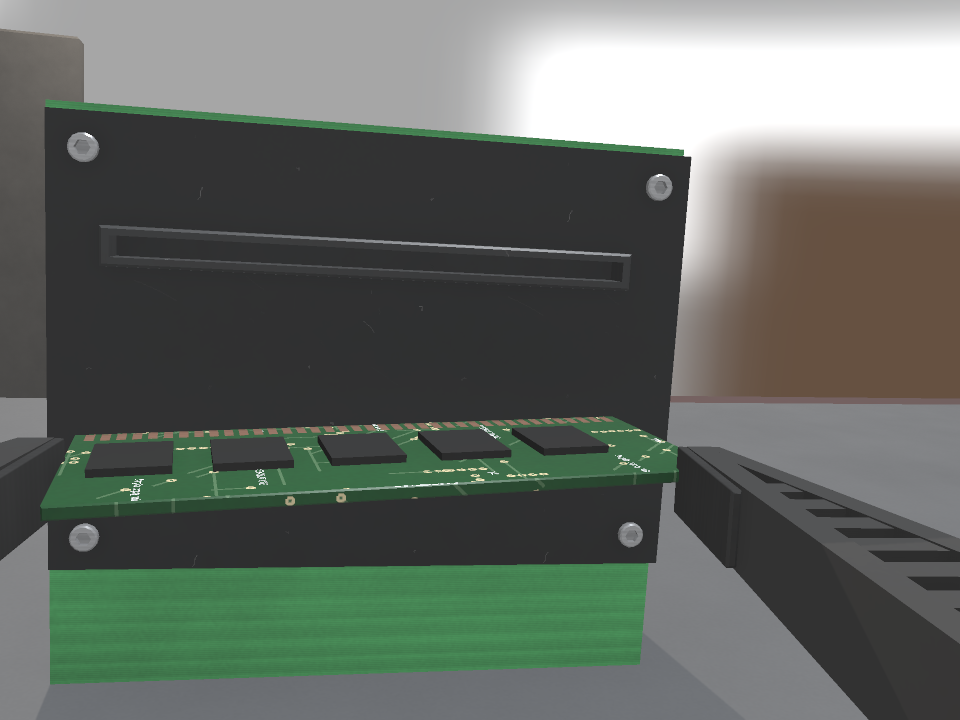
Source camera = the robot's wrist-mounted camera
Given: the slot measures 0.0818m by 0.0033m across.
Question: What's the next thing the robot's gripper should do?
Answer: Tilt the gripped circuit board's back end 7° left, pivoting on its leading end. Move the gripped circuit board 3.1 mm right and 24.7 mm toward the top of the picture. Then push it straight in.
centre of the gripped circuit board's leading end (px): (367, 429)
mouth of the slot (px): (379, 259)
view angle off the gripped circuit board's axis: 17°
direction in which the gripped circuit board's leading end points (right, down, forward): [-0.31, -0.15, 0.94]
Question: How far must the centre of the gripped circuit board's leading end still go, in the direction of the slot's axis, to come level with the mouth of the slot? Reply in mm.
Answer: Can't tell exactly when looking along the axis: roughly 3 to 18 mm. A look from the side would help.
